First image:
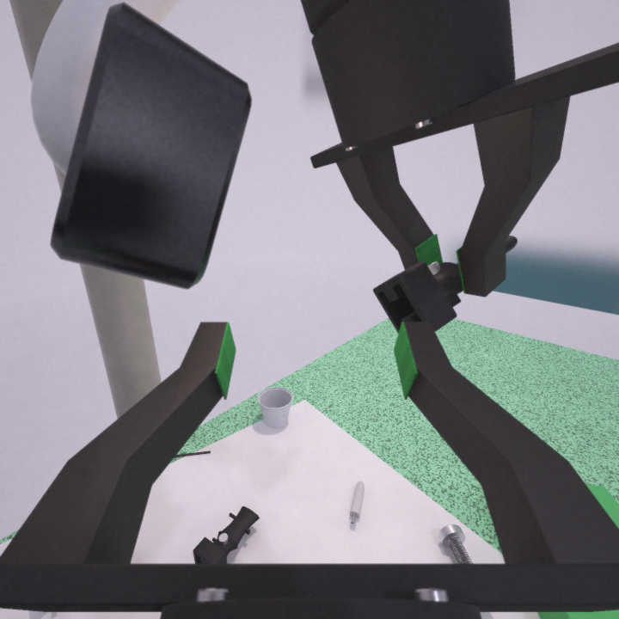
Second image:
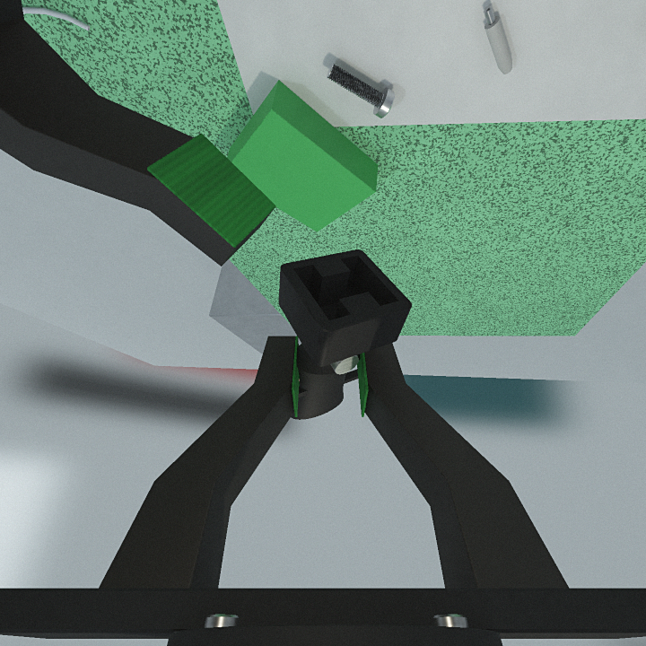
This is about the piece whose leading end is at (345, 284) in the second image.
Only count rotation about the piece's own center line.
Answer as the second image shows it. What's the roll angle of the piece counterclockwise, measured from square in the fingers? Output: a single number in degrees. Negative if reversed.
28
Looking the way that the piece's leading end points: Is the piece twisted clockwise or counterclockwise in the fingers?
clockwise
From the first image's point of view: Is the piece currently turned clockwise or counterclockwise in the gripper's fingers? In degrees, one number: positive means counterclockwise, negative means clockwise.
28
